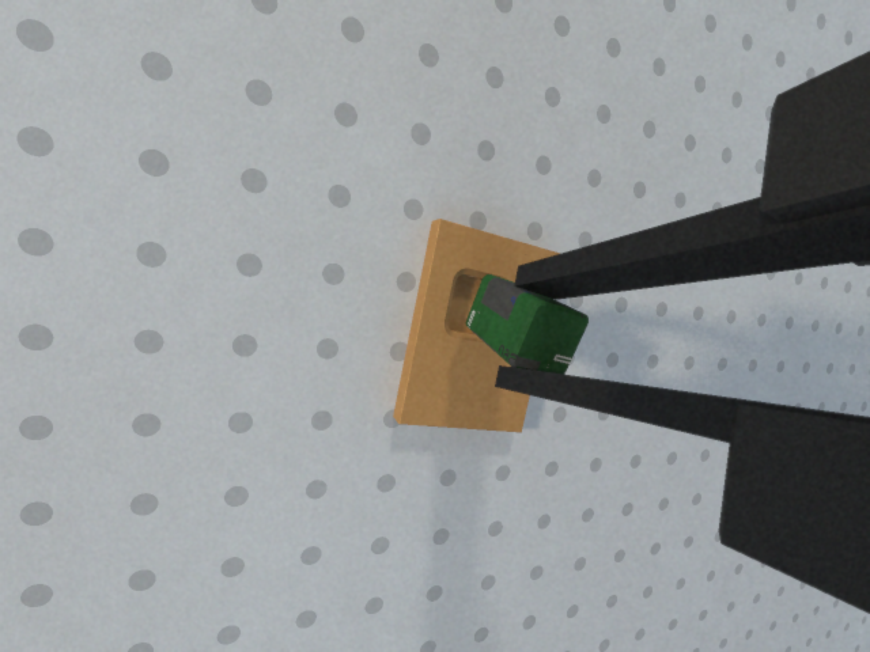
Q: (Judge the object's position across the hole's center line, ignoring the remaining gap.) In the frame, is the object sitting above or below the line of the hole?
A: Above

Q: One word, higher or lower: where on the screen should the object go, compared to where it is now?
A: lower

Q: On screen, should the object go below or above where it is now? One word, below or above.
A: below

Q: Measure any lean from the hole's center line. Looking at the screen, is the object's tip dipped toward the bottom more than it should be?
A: No

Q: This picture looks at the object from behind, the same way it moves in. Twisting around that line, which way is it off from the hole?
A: Clockwise.

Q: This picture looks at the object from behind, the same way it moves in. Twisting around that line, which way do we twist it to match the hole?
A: Counterclockwise.
